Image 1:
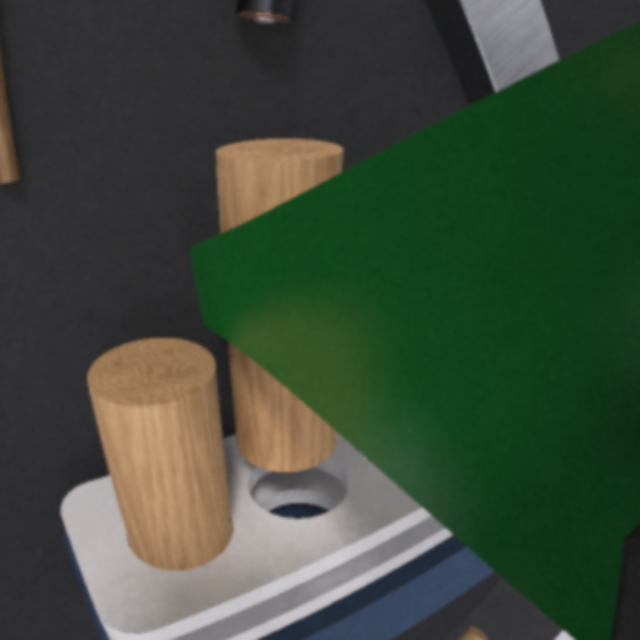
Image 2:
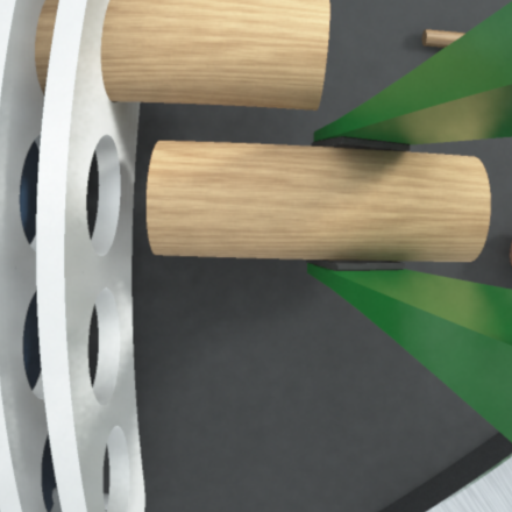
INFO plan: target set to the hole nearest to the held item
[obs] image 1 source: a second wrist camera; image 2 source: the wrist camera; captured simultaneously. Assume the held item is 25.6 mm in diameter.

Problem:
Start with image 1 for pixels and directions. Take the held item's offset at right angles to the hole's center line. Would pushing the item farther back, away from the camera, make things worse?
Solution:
Yes

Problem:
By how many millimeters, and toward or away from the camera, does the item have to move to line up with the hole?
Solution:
4.9 mm toward the camera.

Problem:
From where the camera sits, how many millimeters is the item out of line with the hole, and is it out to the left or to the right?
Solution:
2.8 mm, to the left
